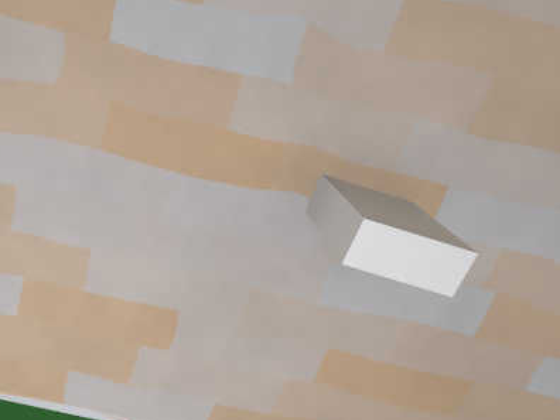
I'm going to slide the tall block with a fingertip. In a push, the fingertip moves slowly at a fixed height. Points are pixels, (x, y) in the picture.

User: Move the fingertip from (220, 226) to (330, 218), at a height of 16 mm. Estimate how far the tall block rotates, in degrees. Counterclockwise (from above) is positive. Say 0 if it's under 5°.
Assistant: 0
